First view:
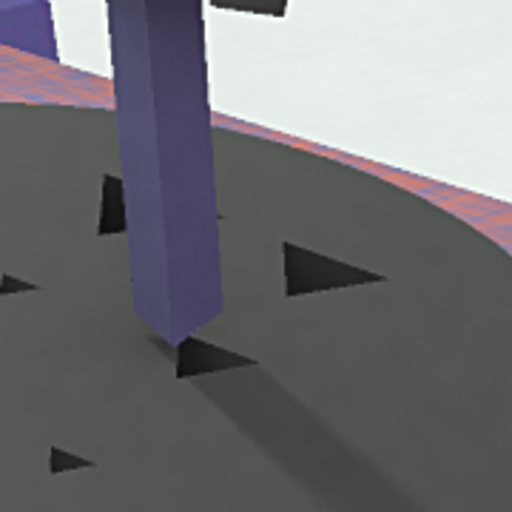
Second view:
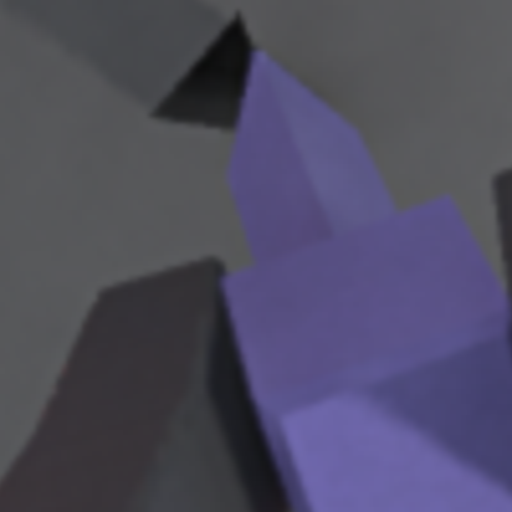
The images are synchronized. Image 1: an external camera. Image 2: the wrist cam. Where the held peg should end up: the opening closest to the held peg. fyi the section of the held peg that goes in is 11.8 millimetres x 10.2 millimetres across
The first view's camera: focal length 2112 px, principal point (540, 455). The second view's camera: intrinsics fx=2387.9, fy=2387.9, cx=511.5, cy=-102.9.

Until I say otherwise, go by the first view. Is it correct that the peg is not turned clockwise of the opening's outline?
Yes
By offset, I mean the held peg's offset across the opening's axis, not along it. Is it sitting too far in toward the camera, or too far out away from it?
Too far out away from it
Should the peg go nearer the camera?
Yes
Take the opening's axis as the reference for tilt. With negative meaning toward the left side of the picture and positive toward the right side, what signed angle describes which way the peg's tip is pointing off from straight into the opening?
+10°
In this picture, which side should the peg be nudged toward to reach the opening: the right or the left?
It should be nudged toward the right.
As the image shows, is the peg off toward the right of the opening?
No
